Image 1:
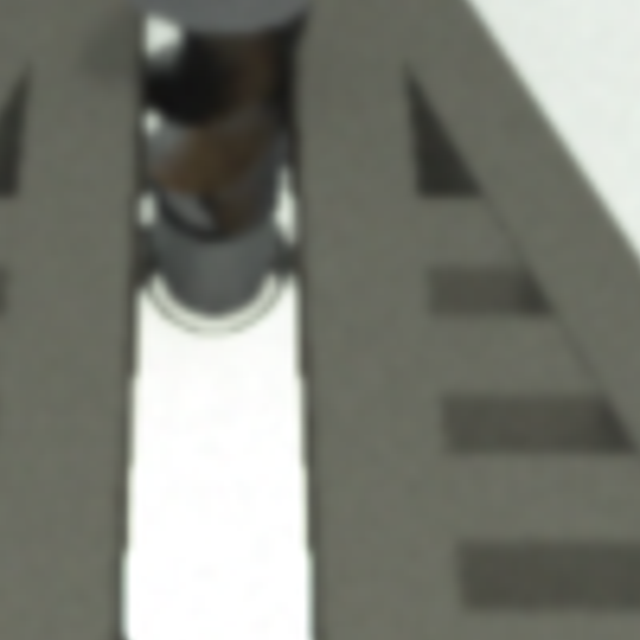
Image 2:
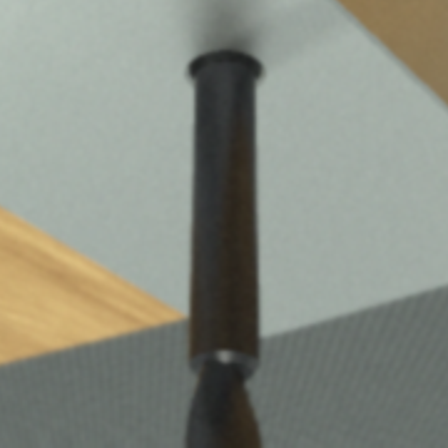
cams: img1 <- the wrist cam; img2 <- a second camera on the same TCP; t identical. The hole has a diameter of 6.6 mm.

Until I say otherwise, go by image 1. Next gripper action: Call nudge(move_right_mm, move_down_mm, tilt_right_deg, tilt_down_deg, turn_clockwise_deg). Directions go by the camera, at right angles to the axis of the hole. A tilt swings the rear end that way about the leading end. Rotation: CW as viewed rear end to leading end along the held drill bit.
nudge(0.0, -0.2, 0, 0, 0)
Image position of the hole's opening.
(214, 258)
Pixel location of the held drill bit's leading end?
(214, 263)
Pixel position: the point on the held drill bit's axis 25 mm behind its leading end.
(215, 177)
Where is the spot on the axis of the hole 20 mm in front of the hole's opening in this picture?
(213, 192)
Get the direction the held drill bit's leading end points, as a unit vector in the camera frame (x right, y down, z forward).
[0.00, 0.30, 0.95]
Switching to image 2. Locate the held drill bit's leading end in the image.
(225, 74)
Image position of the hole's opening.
(225, 74)
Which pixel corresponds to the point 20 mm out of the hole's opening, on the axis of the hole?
(225, 291)
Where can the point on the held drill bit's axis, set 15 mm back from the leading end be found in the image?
(224, 231)
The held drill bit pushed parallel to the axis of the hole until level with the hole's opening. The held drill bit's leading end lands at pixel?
(225, 72)
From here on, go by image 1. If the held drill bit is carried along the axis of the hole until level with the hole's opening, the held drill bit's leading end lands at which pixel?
(214, 263)
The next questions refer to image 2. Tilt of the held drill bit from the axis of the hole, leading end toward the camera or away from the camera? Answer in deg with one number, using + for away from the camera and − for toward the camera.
0
